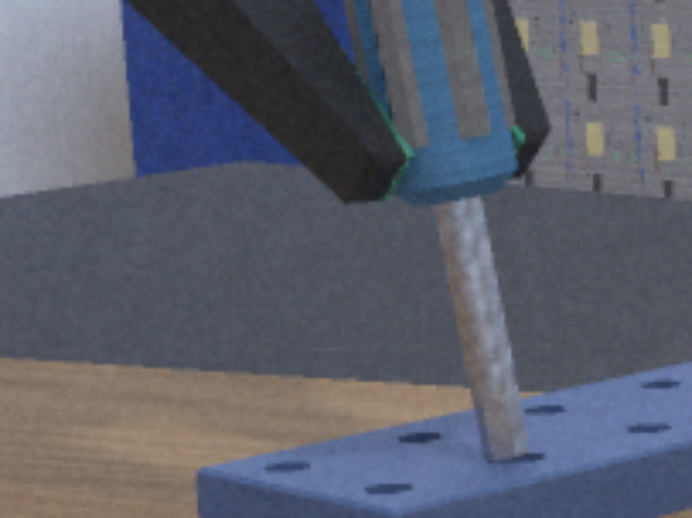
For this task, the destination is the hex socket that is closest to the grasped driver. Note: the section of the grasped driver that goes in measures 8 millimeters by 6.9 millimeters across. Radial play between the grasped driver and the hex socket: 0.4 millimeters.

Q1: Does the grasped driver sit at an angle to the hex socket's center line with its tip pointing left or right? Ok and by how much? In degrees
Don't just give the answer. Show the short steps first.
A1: Tip at (507, 457)
50 mm back along its center line: (450, 168)
If it were straight, that would be at (489, 164)
The difference has a component of 39.2 px left
At about 6.02 px/mm, that's 39.2 / 6.02 = 6.5 mm
Its back end leans asin(6.5 / 50) = 7° that way, so its tip points right
=> 7° right
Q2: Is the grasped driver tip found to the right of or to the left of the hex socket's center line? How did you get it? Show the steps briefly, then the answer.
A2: Tip at (507, 457), hex socket at (523, 457)
Gap along the axis ≈ 0.6 mm
Pushed straight in, it lands at (507, 461)
Its miss has a component of 15.7 px left
Scale that way ≈ 5.88 px/mm
Offset = 15.7 / 5.88 = 2.7 mm
=> Left
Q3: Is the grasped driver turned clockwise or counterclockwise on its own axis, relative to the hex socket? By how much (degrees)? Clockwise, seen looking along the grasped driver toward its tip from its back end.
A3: Can't tell exactly from this view: probably between 8° counterclockwise and 42° counterclockwise. A closer look or another angle would help.
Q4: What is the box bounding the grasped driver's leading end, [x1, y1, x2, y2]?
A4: [488, 452, 526, 462]
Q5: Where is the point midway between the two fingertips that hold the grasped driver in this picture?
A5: (453, 171)
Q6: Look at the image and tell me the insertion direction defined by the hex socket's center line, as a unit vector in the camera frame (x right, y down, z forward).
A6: [0.04, 0.97, 0.22]
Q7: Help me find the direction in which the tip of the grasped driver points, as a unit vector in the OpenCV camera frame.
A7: [0.17, 0.97, 0.19]
